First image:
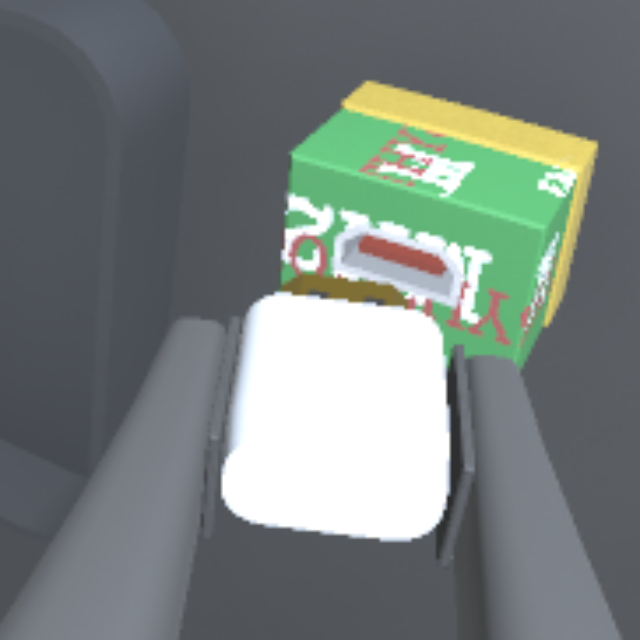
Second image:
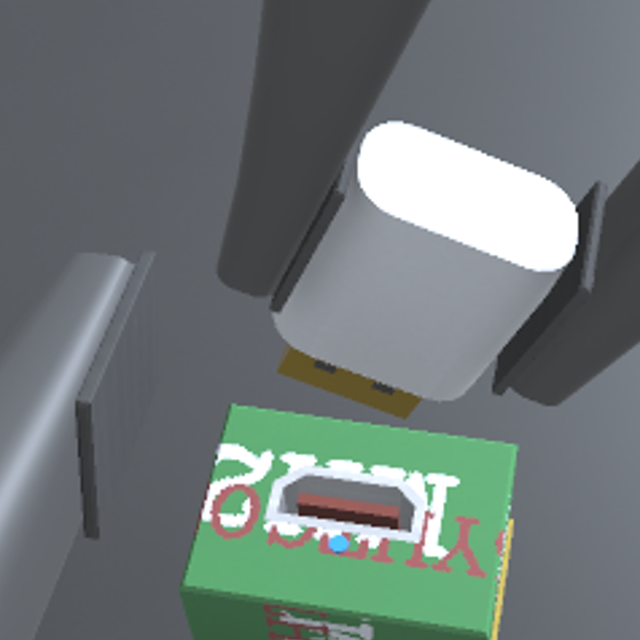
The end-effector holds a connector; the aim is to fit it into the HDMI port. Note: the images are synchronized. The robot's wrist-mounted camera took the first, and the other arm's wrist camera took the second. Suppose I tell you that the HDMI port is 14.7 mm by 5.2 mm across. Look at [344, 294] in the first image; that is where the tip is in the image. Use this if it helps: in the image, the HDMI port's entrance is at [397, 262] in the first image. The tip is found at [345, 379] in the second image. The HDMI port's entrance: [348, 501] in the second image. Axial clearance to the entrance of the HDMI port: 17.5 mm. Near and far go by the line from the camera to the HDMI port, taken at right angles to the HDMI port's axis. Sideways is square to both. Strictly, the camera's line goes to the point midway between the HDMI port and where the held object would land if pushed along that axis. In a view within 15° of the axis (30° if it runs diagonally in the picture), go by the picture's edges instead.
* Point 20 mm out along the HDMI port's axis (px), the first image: [335, 339]
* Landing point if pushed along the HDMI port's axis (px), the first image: [398, 230]
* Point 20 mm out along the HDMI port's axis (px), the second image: [340, 402]
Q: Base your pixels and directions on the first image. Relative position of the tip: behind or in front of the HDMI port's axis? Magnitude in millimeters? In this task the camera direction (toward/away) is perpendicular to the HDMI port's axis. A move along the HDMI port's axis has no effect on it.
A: 3.7 mm in front
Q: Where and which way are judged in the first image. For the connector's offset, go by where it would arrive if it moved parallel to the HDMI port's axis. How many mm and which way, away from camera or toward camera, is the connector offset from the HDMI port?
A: 3.7 mm toward the camera.
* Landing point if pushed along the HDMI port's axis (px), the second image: [351, 466]
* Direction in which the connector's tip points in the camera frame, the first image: [0.12, -0.61, 0.78]
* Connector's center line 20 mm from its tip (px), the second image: [415, 276]
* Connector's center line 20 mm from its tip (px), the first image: [339, 404]
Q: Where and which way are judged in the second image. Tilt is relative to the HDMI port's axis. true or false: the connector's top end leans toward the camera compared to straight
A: true
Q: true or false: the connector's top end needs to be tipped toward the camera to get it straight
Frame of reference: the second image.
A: false
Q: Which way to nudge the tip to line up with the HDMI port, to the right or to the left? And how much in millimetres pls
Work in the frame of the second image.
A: 0.6 mm left
